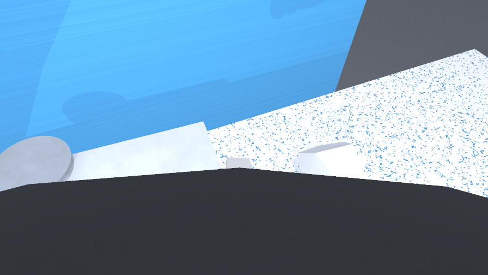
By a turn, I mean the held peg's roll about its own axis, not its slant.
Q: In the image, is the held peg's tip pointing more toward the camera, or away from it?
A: Away
